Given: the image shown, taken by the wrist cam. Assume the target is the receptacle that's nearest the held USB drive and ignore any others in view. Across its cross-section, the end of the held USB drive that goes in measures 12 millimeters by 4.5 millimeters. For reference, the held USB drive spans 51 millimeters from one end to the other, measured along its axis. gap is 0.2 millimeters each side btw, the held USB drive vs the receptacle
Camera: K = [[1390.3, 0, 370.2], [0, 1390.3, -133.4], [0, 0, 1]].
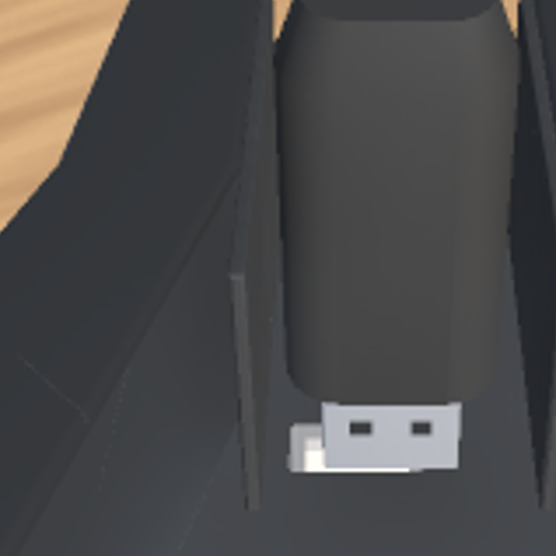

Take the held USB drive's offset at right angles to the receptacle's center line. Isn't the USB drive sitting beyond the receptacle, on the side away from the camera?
No
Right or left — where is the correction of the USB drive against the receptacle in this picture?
Left
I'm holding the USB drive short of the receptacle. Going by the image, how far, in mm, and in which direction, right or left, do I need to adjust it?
3 mm, left
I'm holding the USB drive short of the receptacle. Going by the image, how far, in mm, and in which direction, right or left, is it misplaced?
3 mm, right
